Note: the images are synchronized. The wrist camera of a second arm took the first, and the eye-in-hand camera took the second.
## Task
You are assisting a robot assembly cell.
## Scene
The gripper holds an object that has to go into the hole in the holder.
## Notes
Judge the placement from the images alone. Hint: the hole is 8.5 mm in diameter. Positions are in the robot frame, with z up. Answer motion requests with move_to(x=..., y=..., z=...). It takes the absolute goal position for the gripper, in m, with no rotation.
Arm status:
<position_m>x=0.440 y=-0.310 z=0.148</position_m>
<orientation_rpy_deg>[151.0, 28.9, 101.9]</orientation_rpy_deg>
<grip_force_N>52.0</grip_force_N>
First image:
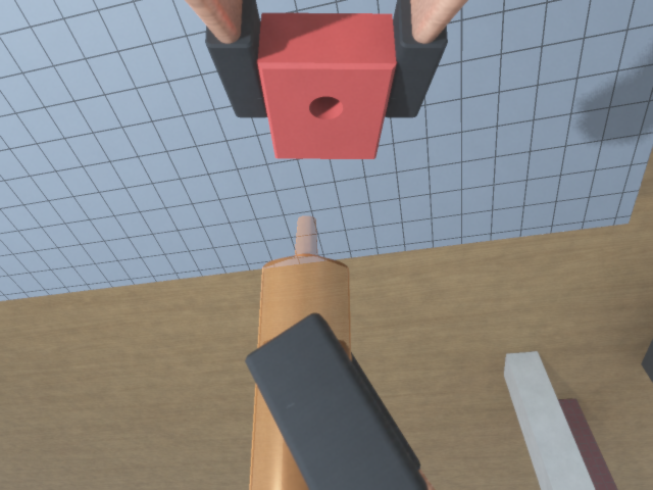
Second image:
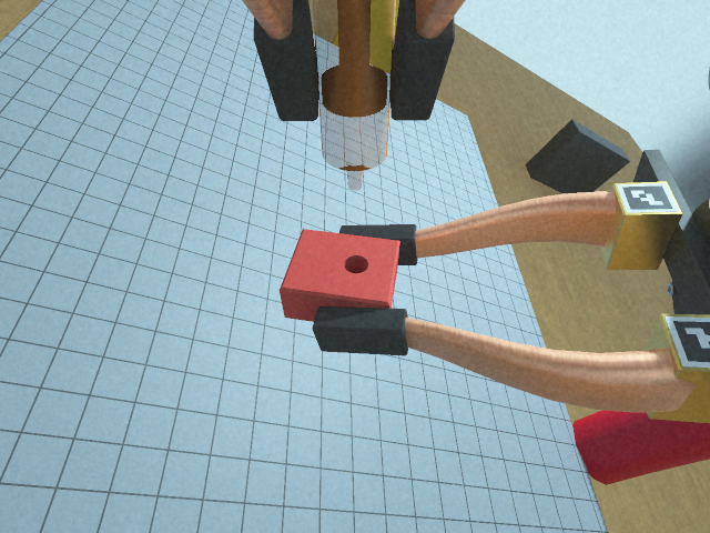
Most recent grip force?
52.0 N
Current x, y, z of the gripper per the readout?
x=0.440 y=-0.310 z=0.148
